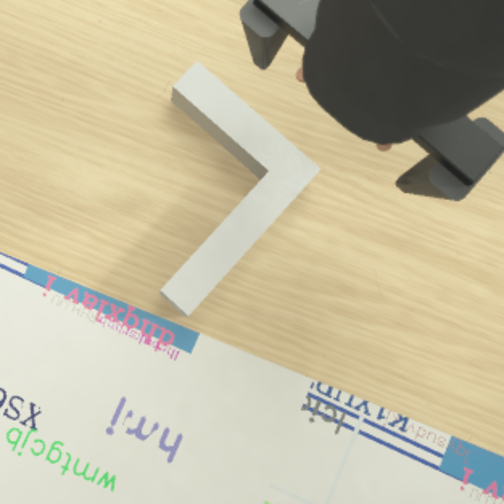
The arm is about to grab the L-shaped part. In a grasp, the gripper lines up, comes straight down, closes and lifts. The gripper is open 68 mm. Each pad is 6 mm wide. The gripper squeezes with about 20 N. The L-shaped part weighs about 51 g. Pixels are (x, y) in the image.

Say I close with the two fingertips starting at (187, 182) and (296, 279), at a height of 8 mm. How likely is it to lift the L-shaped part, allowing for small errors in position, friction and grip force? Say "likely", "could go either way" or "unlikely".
likely
